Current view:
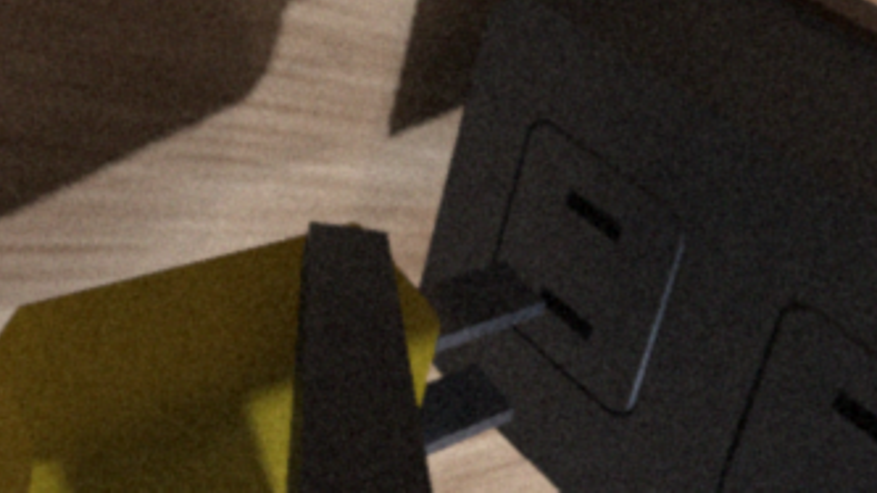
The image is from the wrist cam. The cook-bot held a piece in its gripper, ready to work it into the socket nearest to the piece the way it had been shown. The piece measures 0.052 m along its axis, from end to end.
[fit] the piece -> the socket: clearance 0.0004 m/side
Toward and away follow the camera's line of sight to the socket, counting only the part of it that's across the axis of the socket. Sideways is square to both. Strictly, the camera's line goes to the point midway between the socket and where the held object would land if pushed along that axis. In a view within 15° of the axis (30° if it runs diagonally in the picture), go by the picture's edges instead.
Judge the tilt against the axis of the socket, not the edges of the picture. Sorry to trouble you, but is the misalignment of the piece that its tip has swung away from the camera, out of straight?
No
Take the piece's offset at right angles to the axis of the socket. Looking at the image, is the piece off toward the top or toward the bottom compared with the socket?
It's off toward the bottom of the image.
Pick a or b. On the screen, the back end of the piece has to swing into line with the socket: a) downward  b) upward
a
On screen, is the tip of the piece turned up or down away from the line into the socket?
down
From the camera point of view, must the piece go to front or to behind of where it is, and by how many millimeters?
To front, 5.1 mm
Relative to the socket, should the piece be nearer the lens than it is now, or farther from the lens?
Nearer
